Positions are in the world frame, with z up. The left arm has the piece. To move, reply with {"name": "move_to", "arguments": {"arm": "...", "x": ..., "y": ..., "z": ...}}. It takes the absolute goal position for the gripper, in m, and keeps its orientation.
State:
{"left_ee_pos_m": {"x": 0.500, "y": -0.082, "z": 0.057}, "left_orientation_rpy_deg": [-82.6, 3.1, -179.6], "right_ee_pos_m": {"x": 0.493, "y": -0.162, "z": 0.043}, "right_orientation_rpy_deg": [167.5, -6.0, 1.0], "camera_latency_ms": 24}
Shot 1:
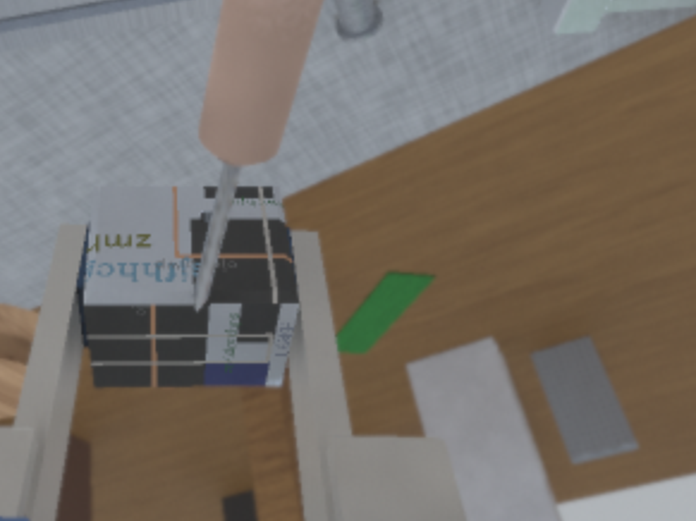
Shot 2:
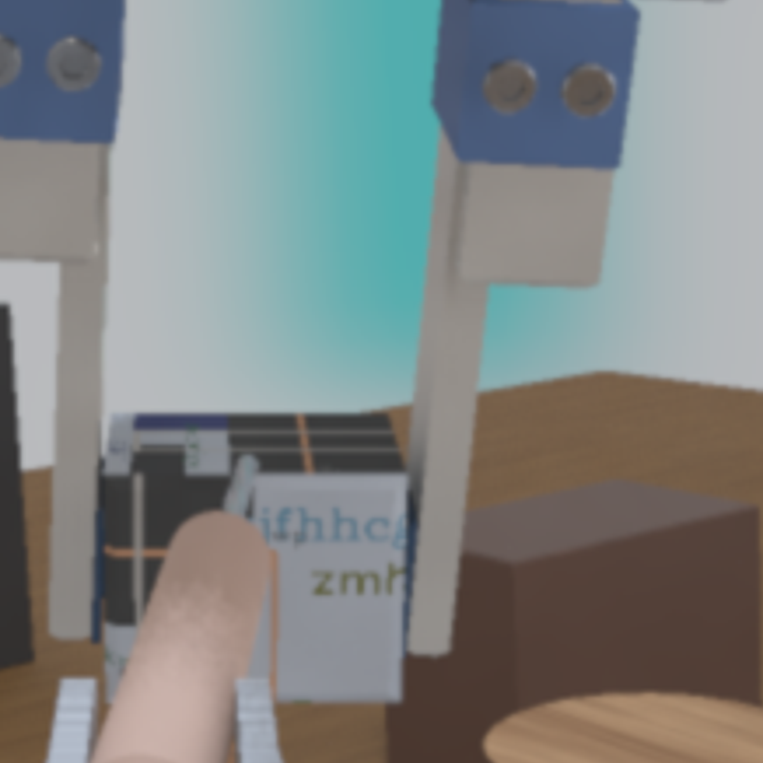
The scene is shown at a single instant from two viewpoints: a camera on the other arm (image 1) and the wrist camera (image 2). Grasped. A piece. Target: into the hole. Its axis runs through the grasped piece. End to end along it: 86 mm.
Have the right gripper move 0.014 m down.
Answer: {"name": "move_to", "arguments": {"arm": "right", "x": 0.493, "y": -0.162, "z": 0.029}}
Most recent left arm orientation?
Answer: [-82.6, 3.1, -179.6]
